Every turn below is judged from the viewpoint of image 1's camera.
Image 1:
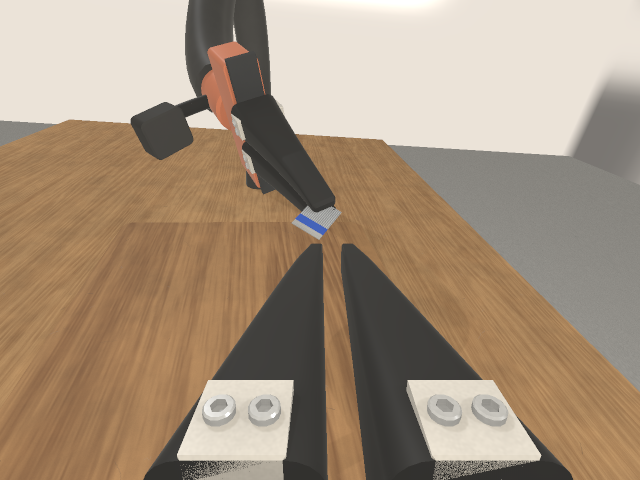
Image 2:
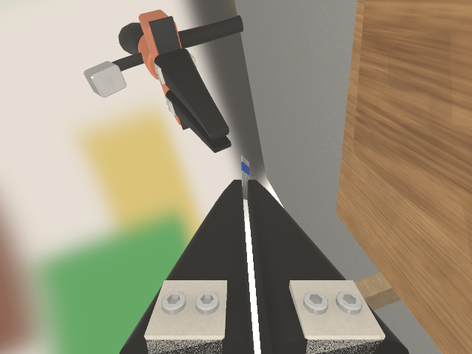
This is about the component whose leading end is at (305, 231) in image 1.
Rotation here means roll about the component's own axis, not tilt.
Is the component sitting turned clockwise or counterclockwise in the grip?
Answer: clockwise
